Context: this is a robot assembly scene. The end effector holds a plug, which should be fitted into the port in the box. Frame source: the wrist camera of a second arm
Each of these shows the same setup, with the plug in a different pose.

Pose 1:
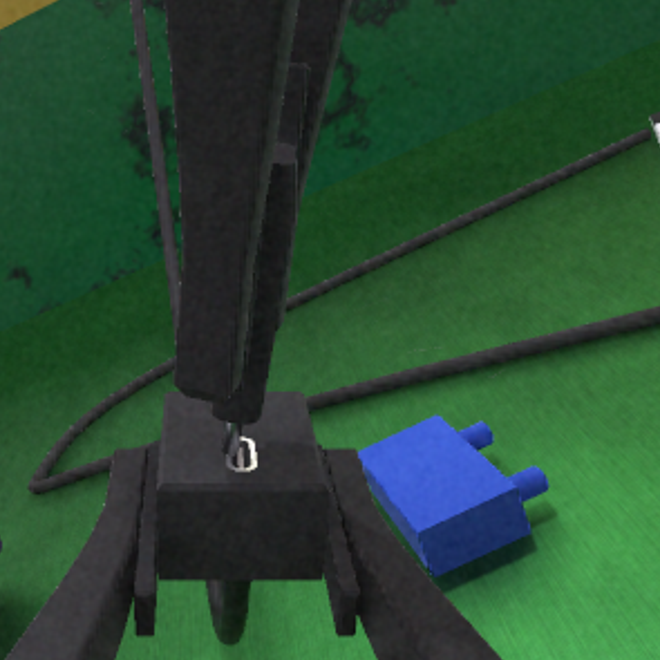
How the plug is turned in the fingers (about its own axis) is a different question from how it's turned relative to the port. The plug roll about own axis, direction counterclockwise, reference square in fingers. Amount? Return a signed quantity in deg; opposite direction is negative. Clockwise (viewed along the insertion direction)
+13
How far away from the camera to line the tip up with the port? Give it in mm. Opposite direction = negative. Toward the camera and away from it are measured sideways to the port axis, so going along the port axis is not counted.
-2.7
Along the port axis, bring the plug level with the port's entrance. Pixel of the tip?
(231, 444)

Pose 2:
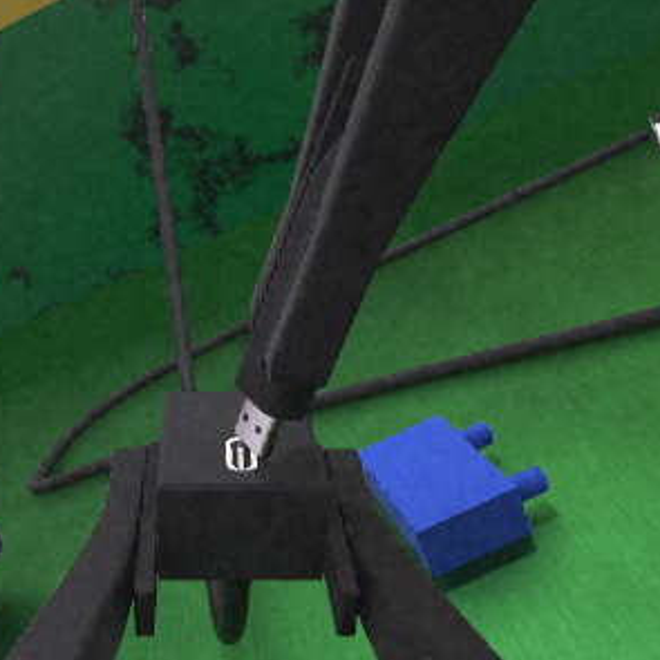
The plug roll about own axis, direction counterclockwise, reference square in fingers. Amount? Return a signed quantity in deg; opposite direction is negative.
+25
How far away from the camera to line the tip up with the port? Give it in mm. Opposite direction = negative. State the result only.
+1.7
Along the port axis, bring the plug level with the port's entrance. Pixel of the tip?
(250, 460)

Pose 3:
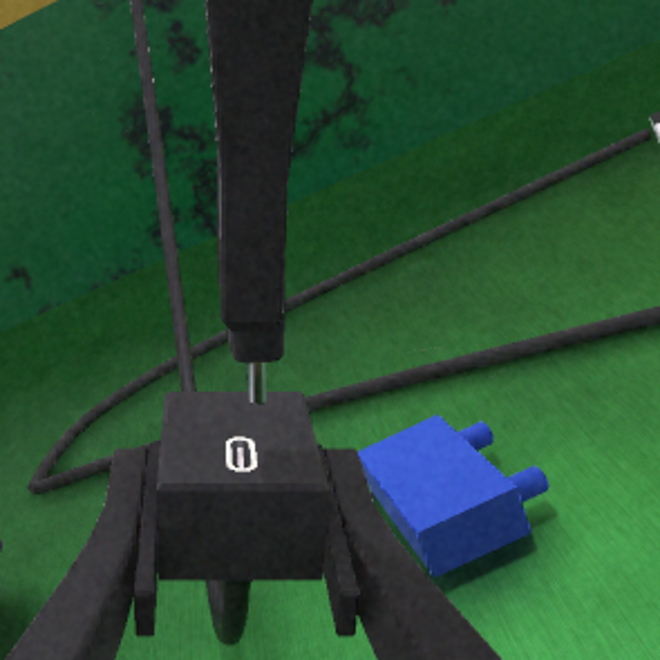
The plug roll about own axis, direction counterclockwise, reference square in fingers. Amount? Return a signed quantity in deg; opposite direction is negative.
+3
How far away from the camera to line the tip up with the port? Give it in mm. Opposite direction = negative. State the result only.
-2.8
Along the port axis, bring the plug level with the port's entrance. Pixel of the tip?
(253, 445)

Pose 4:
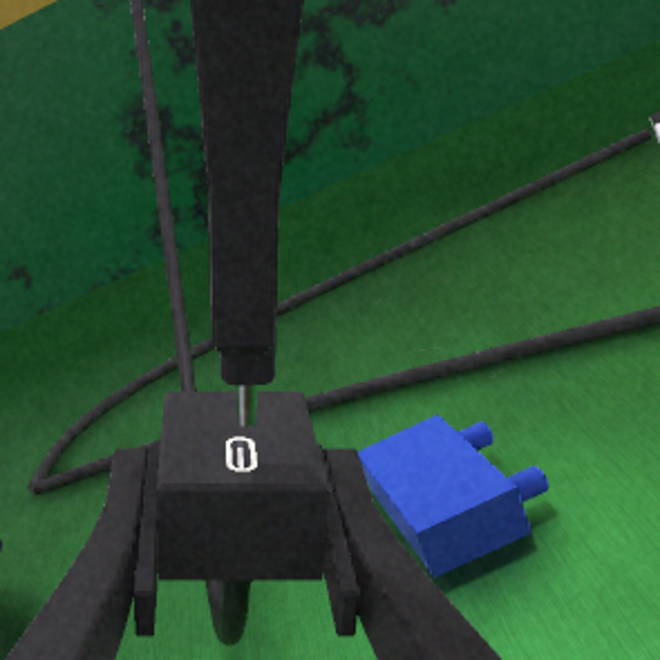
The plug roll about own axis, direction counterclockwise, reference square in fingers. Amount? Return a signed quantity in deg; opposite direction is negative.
0
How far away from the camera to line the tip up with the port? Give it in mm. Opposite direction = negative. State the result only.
+1.7
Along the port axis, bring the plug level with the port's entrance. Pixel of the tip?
(245, 459)

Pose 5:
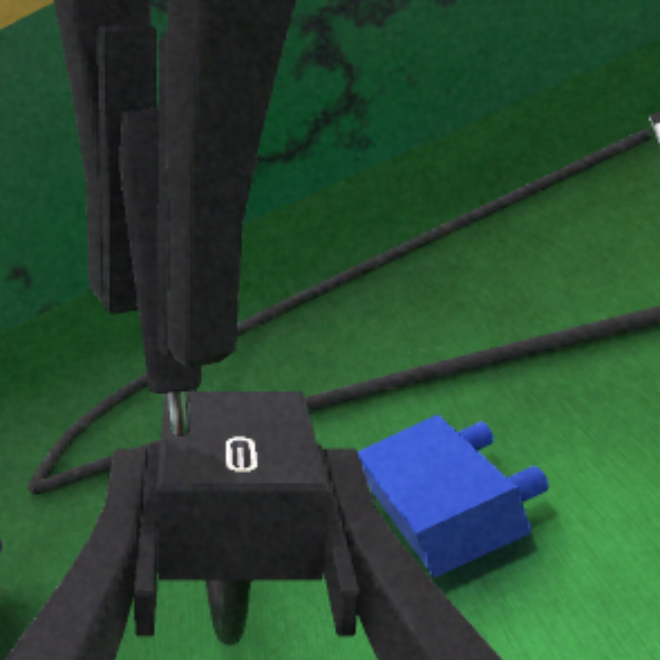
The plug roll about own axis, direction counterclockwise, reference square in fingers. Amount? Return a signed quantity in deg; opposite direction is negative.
-31
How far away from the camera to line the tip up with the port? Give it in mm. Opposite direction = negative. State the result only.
-0.6
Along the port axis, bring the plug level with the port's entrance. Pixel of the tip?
(182, 451)
